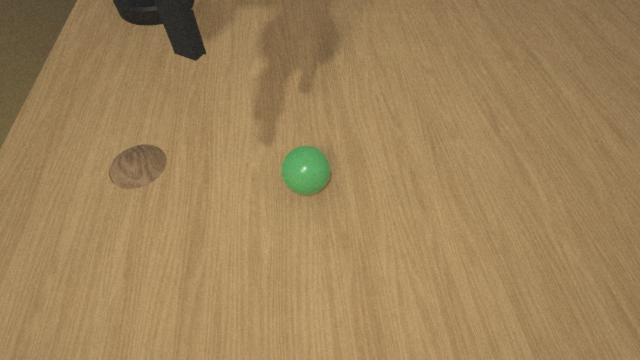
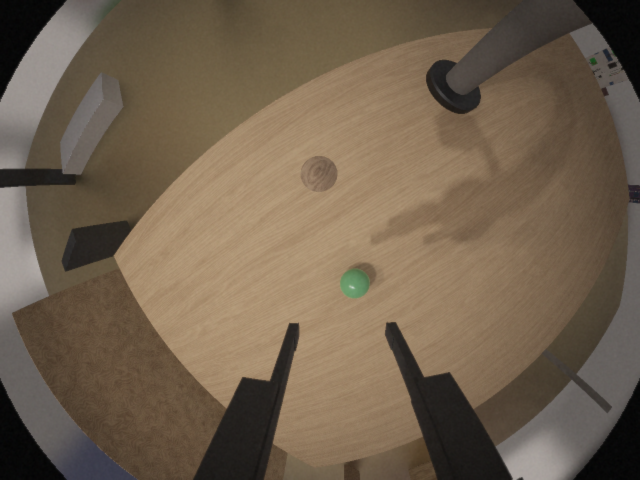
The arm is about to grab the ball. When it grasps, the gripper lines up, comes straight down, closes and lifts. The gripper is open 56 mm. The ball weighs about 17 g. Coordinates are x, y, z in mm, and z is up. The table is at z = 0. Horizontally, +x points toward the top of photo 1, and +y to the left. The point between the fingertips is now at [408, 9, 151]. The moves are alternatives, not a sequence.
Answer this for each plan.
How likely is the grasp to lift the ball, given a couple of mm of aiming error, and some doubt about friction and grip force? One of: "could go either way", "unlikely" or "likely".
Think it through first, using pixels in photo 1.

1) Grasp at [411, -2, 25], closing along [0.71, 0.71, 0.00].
Open fingertips: [261, 154] and [312, 199]
Their height above the table: 25 mm
Way in: clear.
The fingers overlap it by 9 mm from their tips.
They meet a corner or a slope.
That's too steep for friction to hold.
Answer: unlikely

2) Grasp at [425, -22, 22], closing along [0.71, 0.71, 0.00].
Open fingertips: [288, 142] and [339, 184]
Their height above the table: 22 mm
Way in: clear.
The fingers overlap it by 15 mm from their tips.
Width at the pads: 36 mm
Once gripped, the pads press on it about 10° from head-on.
Weight: about 17 g
Center of mass: [305, 170], 7 mm horizontally from the middle of where it's gripped
The pads can hold that.
Answer: likely
